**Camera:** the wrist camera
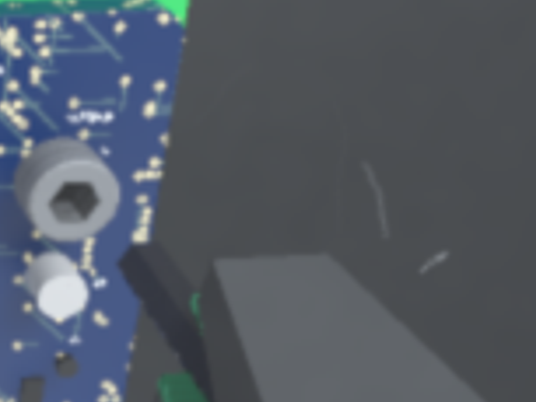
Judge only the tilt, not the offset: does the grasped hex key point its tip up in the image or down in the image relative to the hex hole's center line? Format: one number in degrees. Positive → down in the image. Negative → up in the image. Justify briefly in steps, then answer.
Tip at (141, 260)
20 mm back along its center line: (195, 337)
If it were straight, that would be at (198, 336)
The difference has a component of 0.5 px down in the image
At about 7.59 px/mm, that's 0.5 / 7.59 = 0.1 mm
Its rear end leans asin(0.1 / 20) = 0° that way
So: 0
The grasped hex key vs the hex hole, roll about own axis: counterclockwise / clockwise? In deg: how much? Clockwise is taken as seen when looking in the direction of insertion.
counterclockwise, 1 degree
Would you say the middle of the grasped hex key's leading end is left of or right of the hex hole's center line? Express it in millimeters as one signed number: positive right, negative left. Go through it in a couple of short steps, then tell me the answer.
Tip at (141, 260), hex hole at (74, 202)
Gap along the axis ≈ 20.2 mm
Pushed straight in, it lands at (94, 198)
Its miss has a component of 19.5 px right
Scale that way ≈ 6.99 px/mm
Offset = 19.5 / 6.99 = 2.8 mm
So: 2.8
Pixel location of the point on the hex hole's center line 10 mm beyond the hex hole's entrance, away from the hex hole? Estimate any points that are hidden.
(95, 232)
